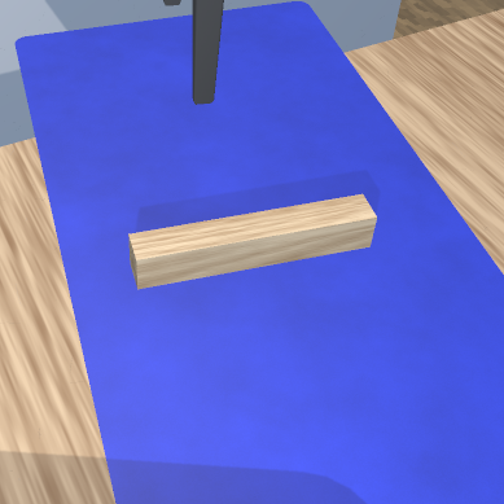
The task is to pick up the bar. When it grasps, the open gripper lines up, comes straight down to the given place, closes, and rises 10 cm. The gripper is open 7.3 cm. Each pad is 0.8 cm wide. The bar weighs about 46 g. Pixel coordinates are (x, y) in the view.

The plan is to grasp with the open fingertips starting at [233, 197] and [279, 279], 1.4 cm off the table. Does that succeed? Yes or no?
Yes
